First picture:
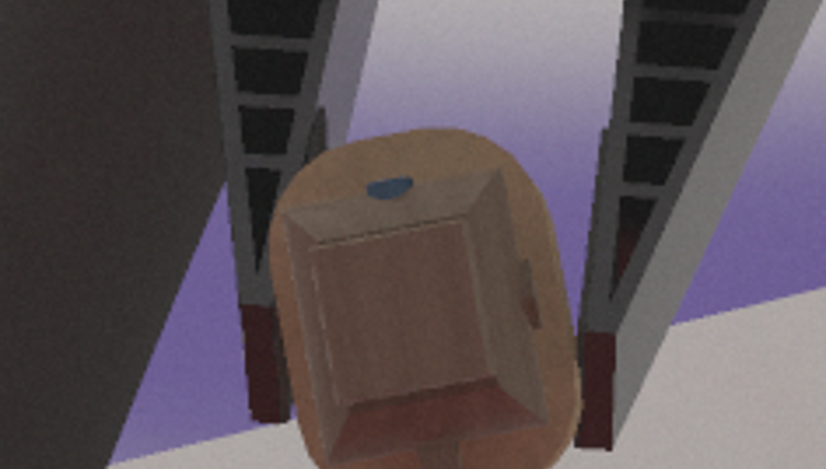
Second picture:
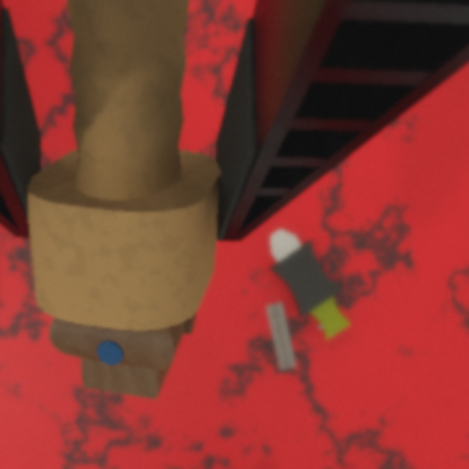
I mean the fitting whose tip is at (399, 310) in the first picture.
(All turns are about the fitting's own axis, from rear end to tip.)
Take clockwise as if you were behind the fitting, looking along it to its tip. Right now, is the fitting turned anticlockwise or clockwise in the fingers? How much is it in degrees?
clockwise, 15 degrees

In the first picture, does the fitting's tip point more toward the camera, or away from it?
toward

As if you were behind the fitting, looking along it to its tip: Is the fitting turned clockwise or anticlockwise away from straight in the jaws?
clockwise
